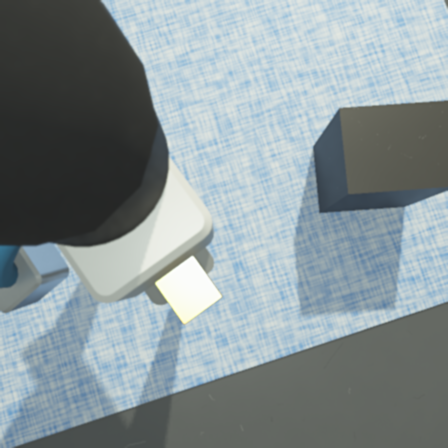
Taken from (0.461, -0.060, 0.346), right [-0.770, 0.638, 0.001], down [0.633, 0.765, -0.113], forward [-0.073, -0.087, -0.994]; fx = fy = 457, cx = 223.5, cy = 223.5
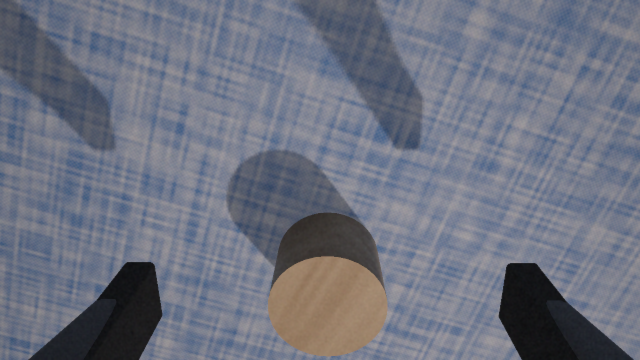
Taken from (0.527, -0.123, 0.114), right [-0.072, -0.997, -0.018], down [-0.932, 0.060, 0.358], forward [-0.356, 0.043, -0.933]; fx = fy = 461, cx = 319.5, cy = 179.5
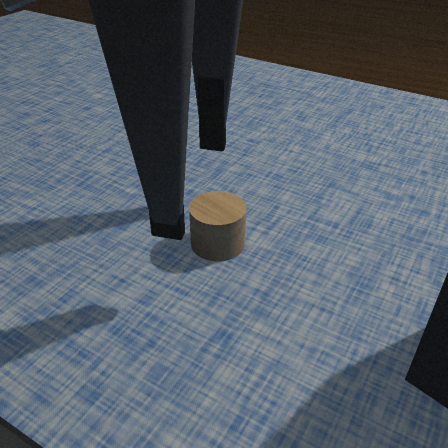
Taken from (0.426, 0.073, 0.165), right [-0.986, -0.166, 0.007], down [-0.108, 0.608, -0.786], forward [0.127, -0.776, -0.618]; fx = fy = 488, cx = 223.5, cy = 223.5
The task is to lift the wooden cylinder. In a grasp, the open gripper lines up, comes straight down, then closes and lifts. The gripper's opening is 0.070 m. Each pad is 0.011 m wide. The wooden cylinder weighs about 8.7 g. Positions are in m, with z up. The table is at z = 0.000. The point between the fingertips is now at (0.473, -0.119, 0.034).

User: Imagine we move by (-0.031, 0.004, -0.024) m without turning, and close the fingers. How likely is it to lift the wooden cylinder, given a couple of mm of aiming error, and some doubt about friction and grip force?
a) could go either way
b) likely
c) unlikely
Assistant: c

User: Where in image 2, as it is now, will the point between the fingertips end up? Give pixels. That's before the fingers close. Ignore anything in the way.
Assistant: (320, 335)
